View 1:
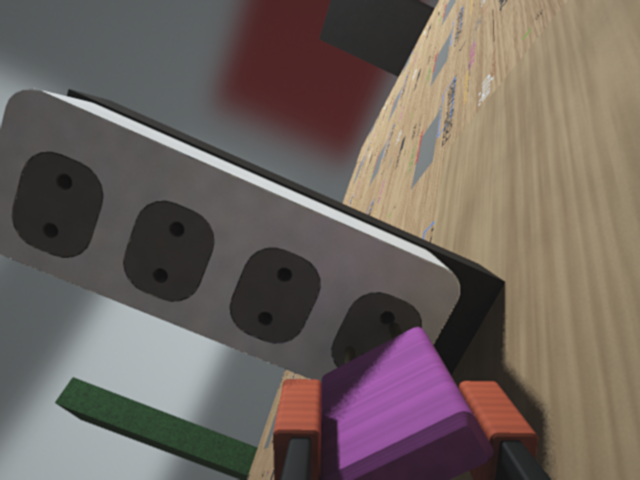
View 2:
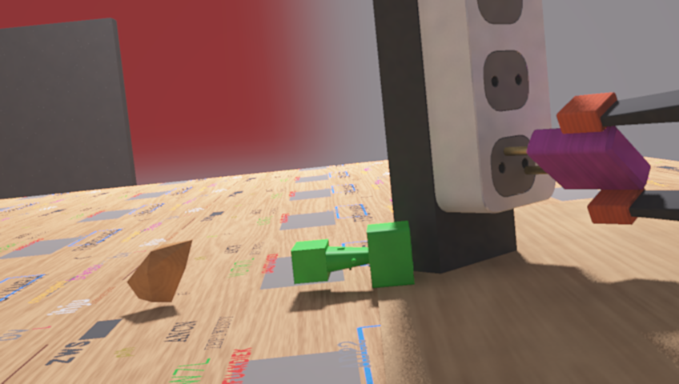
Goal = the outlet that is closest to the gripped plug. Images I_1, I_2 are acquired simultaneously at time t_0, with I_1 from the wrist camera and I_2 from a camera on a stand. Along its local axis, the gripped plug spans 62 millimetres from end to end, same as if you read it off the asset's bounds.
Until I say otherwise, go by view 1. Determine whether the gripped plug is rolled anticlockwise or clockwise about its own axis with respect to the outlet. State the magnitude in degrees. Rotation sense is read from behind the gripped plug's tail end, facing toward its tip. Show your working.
Across its tip, its midline runs from (344, 353) to (398, 324)
Matched to the outlet, that would run from (358, 364) to (384, 312)
So it's rolled about 36° clockwise
Final answer: Clockwise, 36 deg

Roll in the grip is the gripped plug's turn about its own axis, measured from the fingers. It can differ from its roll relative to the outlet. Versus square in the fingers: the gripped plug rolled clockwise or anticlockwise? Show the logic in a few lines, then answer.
Across its tip, its midline runs from (344, 353) to (398, 324)
Square in the fingers, that would run from (340, 338) to (402, 339)
So it's rolled about 31° anticlockwise
Final answer: Anticlockwise

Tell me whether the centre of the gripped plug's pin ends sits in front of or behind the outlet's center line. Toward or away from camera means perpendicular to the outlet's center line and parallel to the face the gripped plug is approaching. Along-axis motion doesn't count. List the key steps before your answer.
View 1: tip at (371, 339), outlet at (376, 339)
View 2: tip at (515, 161), outlet at (513, 165)
Let g be the gap along the axis, d the offset away from view 1's camera, and s the offset to the right in view 1
s ≈ -1.8 mm
In view 1 it looks -0.5 mm out along the axis: 0.47 g + 0.88 d + 0.01 s = -0.5
In view 2 it looks 1.0 mm out along the axis: 0.81 g - 0.41 d + 0.42 s = 1.0
Solving: g = 1.5 mm, d = -1.3 mm
Final answer: In front

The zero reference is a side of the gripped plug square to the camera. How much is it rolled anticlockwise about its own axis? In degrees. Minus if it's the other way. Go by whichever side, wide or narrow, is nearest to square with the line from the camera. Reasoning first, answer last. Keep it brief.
Across its tip, its midline runs from (344, 353) to (398, 324)
Square to the camera, that would run from (341, 346) to (401, 331)
So it's rolled about 16° anticlockwise
Final answer: +16

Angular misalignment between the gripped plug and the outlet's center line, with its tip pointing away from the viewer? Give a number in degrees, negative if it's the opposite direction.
0
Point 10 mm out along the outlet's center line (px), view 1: (380, 352)
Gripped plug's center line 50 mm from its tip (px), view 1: (396, 436)
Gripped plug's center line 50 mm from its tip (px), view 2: (608, 158)
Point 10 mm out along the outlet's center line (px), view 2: (530, 165)
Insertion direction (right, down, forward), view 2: [-0.67, 0.00, 0.74]
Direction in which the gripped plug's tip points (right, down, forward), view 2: [-0.67, 0.00, 0.74]
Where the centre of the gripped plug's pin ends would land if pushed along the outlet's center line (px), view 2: (513, 161)
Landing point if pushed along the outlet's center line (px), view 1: (371, 337)
